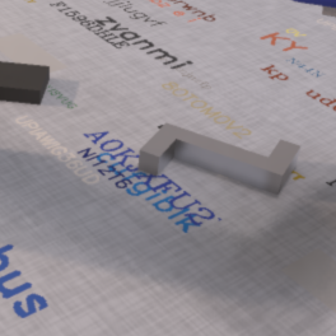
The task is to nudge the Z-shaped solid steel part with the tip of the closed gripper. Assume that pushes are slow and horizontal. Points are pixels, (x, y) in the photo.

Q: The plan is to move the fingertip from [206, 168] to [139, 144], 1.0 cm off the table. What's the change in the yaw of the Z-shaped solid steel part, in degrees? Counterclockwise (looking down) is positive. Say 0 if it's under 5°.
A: -13
